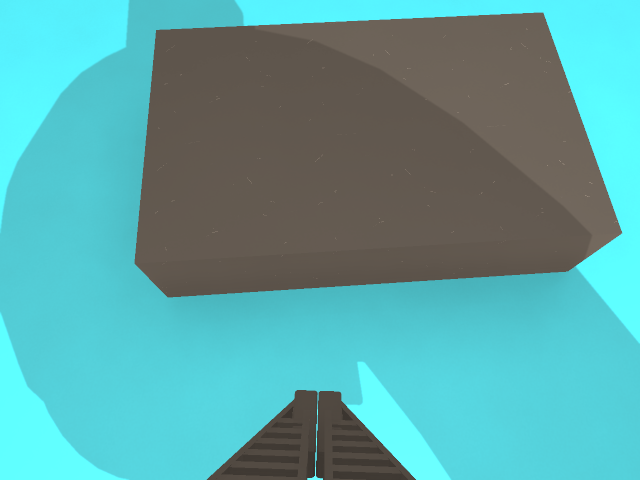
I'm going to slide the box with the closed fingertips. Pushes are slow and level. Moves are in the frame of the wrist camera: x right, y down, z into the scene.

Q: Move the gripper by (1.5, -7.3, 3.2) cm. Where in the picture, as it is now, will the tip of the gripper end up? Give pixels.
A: (359, 165)

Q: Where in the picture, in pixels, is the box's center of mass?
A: (361, 150)

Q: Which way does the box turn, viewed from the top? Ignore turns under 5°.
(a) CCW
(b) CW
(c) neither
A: c
